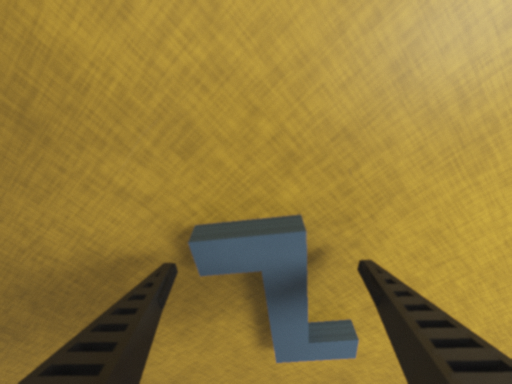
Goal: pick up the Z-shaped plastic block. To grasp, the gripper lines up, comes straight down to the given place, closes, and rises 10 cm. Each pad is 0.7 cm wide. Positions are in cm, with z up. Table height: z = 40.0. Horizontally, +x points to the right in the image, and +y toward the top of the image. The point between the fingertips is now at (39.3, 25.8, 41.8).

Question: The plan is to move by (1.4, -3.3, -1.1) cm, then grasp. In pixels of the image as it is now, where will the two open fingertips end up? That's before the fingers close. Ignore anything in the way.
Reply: (213, 290) and (362, 288)

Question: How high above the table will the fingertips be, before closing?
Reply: 0.7 cm

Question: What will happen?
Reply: It's held firmly, and lifts cleanly.
